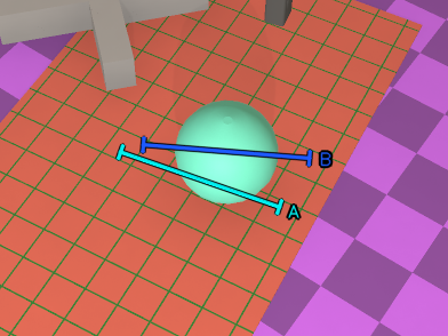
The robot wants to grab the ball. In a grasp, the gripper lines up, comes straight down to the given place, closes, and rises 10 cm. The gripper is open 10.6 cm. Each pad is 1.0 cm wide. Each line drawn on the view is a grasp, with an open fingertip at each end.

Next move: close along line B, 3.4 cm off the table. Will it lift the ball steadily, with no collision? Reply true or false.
true
